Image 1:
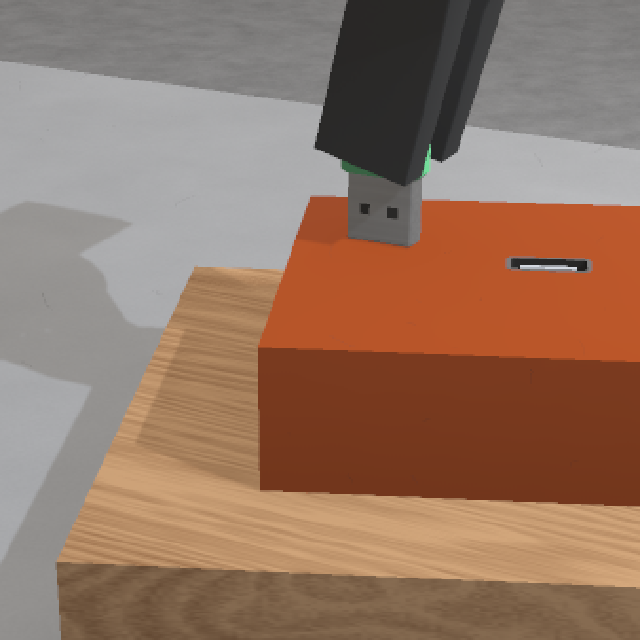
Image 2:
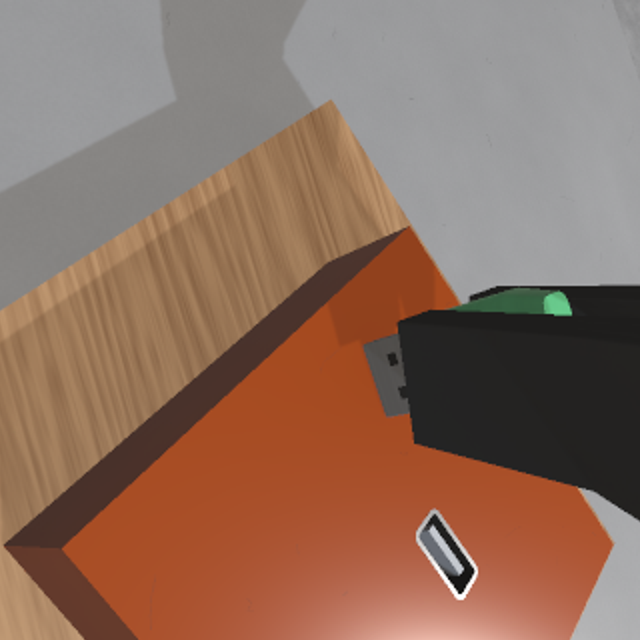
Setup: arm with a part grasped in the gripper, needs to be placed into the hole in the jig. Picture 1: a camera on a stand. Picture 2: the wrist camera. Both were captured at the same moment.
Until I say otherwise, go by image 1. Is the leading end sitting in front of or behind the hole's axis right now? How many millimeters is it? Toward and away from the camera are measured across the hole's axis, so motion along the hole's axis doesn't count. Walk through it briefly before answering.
Image 1: leading end at x=383, y=239, hole at x=548, y=264
Image 2: leading end at x=382, y=377, hole at x=447, y=554
Let g be the gap along the axis, d the offset away from image 1's camera, and s the offset to the right in image 1
s ≈ -28.2 mm
In image 1 it looks 3.1 mm out along the axis: 0.94 g + 0.33 d + 0.01 s = 3.1
In image 2 it looks -26.3 mm across the axis (down is positive): -0.75 d + 0.67 s = -26.3
Solving: g = 0.1 mm, d = 9.9 mm
Answer: Behind, 9.9 mm
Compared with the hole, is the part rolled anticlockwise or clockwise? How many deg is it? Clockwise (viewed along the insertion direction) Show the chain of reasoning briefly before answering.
Across its leading end, its midline runs from x=351, y=234 to x=415, y=244
Matched to the hole, that would run from x=348, y=238 to x=418, y=241
So it's rolled about 21° clockwise
Answer: Clockwise, 21°
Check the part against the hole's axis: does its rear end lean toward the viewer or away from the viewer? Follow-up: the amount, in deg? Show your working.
If it were straight, the part would be seen about 71° from end-on
It's seen about 73° from end-on
Its rear end leans 73 - 71 = 2° away from the viewer, so its leading end points toward the viewer
Answer: Away, 2°
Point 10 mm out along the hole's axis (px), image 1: x=551, y=207
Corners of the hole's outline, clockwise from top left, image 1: x=510, y=257, x=586, y=260, x=587, y=271, x=510, y=268
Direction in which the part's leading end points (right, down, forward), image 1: [-0.03, 0.92, 0.39]
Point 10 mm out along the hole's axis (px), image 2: x=495, y=556
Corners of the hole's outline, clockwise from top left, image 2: x=434, y=512, x=475, y=571, x=460, y=596, x=417, y=536
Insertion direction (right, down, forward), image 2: [-0.63, 0.23, 0.75]
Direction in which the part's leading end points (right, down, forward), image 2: [-0.65, 0.23, 0.72]
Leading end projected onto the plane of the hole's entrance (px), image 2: x=382, y=377
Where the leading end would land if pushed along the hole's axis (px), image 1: x=383, y=240
